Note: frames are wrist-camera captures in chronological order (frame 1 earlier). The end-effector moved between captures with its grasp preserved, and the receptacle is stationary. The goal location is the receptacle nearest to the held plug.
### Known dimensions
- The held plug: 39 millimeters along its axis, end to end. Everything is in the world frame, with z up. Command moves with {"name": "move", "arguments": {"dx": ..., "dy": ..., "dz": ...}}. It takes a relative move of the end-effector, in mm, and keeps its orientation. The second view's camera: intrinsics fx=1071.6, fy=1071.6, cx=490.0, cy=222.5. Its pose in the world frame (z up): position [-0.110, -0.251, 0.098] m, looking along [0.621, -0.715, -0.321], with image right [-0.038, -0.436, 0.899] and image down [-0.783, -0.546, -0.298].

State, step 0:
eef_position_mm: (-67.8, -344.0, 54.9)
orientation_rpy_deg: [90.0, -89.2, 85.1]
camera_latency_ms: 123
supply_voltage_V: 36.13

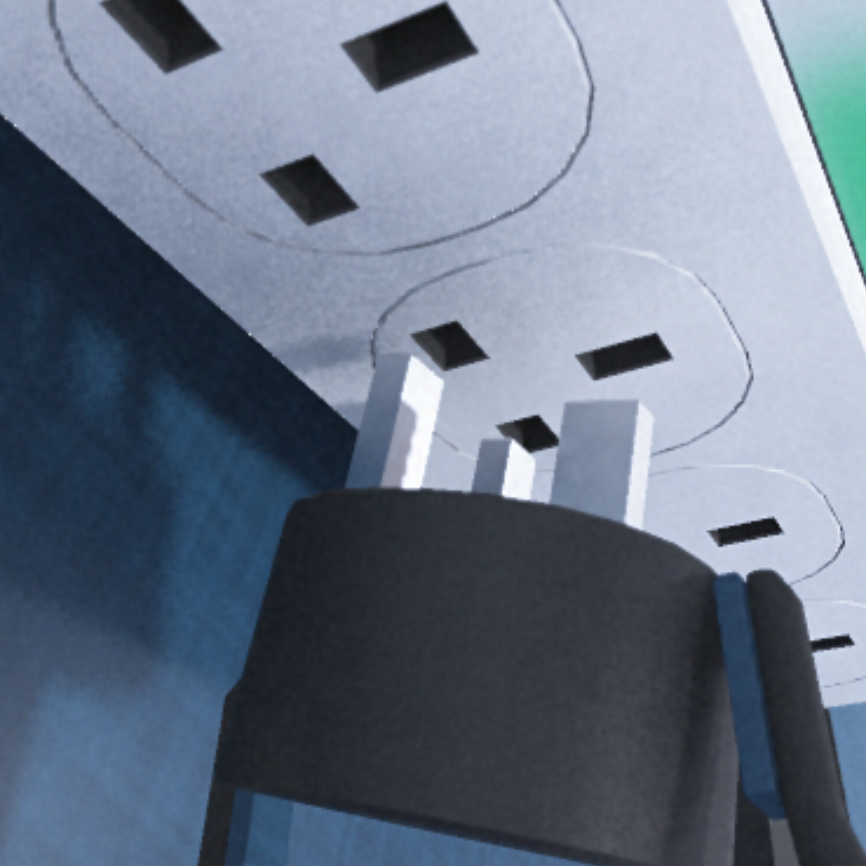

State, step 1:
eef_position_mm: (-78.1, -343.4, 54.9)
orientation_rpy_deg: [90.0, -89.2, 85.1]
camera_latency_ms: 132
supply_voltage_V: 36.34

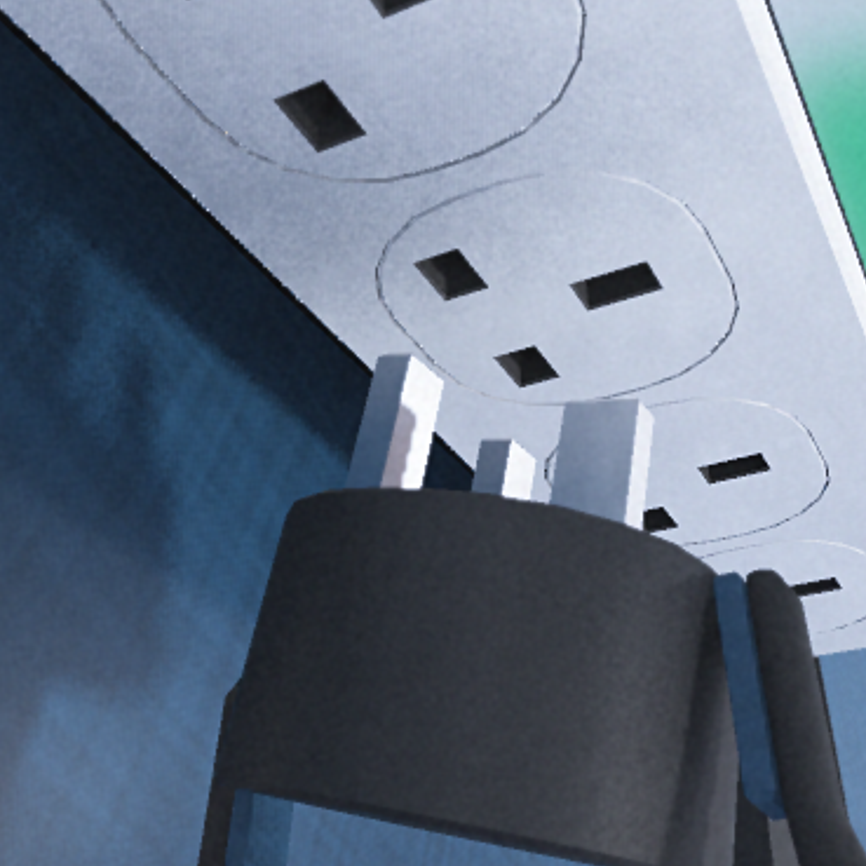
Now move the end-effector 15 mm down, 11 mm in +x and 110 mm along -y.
{"name": "move", "arguments": {"dx": 11.0, "dy": -110.0, "dz": -15.0}}
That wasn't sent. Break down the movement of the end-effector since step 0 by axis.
(-10.3, 0.6, 0.0)
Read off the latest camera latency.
132 ms
